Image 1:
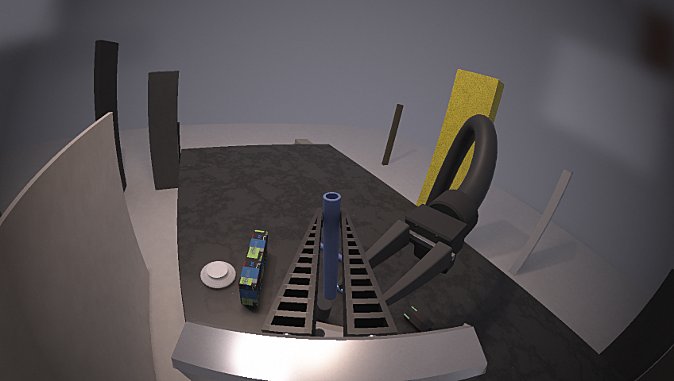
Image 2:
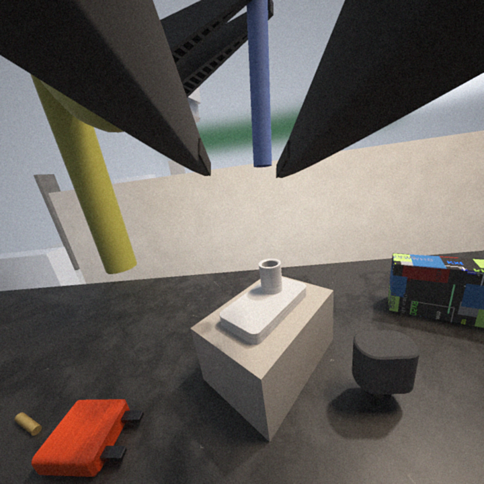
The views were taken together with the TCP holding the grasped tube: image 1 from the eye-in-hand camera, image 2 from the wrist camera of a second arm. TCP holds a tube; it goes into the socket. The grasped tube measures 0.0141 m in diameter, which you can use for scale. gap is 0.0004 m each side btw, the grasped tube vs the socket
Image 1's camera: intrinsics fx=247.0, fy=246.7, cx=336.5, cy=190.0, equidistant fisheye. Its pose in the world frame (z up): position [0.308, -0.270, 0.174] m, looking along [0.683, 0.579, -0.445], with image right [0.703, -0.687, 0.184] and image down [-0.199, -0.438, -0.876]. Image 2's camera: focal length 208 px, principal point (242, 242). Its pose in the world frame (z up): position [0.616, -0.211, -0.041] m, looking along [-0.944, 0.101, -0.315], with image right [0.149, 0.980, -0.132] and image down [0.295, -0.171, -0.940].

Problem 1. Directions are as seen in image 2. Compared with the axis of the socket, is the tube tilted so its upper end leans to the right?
Yes

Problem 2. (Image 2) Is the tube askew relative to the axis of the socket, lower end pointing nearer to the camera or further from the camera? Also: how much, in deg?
Nearer, 8 degrees

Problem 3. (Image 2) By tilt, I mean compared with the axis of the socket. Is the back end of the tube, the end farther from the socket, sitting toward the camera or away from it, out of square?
Away from it

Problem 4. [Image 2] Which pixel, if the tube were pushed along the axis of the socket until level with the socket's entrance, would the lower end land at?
(272, 263)

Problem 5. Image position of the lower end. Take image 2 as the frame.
(262, 166)

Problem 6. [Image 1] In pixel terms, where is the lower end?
(330, 295)

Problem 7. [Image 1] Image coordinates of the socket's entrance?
(319, 333)

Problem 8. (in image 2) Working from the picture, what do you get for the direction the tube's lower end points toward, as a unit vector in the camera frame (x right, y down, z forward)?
[0.06, 0.98, 0.18]

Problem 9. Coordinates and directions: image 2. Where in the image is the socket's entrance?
(269, 263)

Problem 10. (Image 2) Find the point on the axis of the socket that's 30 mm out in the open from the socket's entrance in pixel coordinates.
(266, 231)

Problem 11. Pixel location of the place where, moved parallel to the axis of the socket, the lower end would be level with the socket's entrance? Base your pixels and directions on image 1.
(319, 331)

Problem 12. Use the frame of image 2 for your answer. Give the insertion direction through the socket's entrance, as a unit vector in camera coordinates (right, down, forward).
[0.13, 0.94, 0.32]

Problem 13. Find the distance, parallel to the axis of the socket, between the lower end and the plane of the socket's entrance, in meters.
0.0823 m

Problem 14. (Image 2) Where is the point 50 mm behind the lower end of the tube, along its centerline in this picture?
(260, 93)

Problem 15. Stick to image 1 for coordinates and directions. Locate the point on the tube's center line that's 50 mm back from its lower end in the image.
(330, 263)

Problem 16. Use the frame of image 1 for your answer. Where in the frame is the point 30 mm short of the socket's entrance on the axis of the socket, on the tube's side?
(322, 321)

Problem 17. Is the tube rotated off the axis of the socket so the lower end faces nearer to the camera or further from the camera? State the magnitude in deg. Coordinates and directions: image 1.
Further, 3 degrees

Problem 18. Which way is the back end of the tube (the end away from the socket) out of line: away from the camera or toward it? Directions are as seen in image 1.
Toward it

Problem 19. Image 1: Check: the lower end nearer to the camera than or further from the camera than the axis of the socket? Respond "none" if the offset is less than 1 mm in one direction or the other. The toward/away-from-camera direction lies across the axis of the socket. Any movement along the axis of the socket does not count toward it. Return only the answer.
Further
